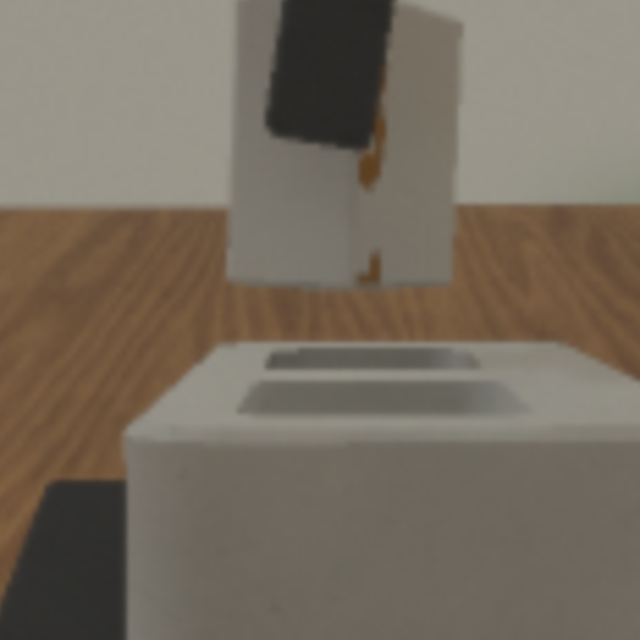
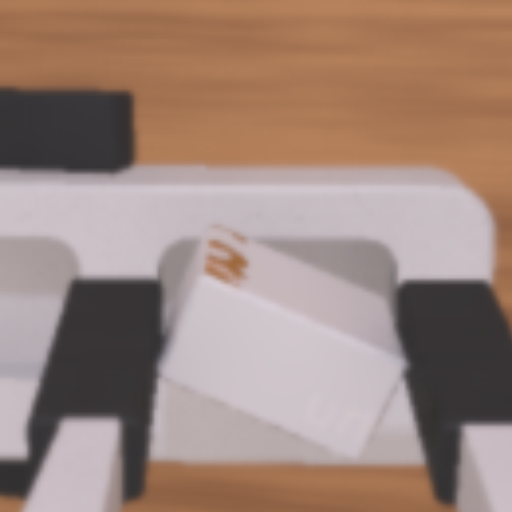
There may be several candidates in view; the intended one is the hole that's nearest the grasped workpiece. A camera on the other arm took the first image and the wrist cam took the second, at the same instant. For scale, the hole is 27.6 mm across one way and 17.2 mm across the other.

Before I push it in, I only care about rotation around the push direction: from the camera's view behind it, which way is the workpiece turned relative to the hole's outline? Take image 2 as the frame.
Clockwise
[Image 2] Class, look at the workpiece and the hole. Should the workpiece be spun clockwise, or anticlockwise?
anticlockwise
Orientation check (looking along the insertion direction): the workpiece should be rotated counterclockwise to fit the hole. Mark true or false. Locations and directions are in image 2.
True
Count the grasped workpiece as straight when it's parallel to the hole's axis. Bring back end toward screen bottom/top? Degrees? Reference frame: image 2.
Toward screen top, 2°
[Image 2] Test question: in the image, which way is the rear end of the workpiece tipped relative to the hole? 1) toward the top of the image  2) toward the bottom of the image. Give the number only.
2
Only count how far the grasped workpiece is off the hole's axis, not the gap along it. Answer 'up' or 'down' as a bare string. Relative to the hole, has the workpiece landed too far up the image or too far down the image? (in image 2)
up
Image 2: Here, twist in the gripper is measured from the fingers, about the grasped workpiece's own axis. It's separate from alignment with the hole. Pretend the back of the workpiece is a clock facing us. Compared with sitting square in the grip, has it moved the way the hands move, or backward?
It has moved the way the hands move, 24°.
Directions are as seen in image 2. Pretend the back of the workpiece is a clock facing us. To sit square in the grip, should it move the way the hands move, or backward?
It should move backward, 24°.
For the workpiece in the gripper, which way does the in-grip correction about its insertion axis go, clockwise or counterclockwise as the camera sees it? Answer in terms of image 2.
counterclockwise
